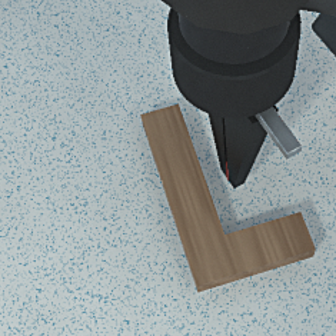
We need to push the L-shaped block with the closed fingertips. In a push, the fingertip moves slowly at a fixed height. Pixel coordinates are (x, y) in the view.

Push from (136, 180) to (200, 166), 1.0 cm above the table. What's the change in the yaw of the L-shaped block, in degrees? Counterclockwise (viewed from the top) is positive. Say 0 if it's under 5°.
-22

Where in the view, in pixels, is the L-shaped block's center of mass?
(210, 209)

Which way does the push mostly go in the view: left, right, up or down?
right
